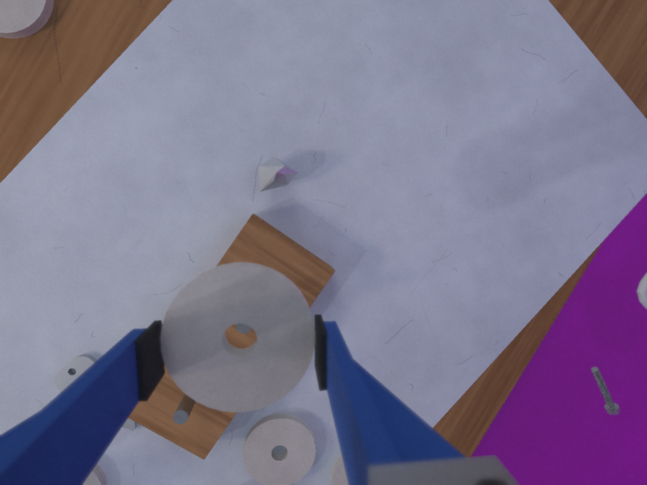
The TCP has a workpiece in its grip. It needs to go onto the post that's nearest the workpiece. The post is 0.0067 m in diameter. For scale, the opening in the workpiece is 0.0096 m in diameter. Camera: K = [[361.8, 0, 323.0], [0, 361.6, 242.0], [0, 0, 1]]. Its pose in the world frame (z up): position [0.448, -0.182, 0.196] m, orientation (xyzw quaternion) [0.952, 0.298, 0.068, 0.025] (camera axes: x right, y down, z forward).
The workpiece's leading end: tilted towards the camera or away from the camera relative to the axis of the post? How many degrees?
0°

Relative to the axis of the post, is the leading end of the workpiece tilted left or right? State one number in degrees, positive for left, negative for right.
0

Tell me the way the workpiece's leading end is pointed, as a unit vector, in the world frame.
[-0.01, 0.00, -1.00]

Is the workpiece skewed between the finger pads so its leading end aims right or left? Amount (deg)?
0°

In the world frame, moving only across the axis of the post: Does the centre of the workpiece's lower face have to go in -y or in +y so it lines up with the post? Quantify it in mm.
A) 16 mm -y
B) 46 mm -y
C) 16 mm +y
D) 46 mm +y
A

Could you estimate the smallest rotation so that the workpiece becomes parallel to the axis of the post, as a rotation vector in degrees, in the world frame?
[0, 0, 0]

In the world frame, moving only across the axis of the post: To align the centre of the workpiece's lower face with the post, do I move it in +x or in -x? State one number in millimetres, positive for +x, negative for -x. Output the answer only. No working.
5

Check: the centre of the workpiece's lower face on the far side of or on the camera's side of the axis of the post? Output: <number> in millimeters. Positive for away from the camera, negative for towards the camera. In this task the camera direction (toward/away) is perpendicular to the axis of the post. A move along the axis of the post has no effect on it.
-17

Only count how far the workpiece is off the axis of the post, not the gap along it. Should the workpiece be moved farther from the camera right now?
Yes

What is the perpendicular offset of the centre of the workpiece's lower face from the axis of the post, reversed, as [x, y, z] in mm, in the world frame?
[4.7, -16.4, 0.0]
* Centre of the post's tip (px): (243, 326)
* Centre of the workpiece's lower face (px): (242, 332)
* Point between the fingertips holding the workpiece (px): (240, 343)
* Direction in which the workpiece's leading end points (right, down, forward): [-0.12, -0.10, 0.99]
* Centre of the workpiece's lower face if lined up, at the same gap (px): (224, 386)
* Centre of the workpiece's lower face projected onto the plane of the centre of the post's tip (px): (255, 290)
